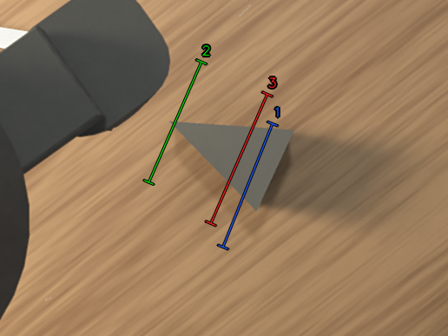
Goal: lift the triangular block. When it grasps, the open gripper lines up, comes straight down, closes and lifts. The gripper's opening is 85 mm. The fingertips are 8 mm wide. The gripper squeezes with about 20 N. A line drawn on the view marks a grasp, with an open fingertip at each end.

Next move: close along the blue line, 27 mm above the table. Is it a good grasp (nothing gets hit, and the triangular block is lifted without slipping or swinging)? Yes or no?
Yes
